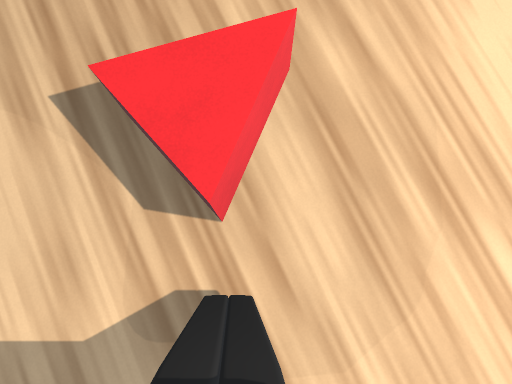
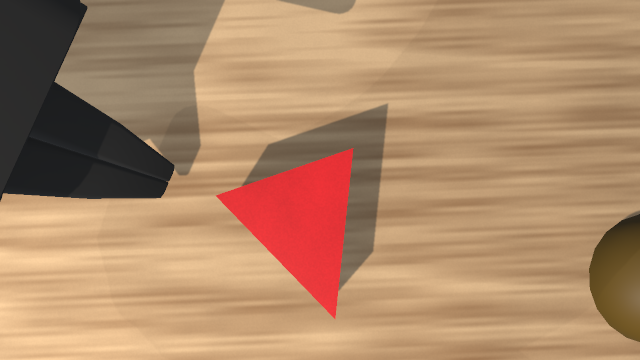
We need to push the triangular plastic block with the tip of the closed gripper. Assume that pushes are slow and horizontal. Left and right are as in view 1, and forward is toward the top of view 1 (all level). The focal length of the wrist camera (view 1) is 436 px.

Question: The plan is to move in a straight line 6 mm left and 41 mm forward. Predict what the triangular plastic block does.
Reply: It slides along with almost no turn.

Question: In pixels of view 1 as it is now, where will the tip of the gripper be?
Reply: (211, 165)

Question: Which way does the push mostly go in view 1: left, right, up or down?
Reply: up

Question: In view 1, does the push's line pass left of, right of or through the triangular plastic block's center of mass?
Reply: Through it

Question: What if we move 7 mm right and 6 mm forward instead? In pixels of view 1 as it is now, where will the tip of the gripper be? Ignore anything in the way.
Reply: (252, 278)
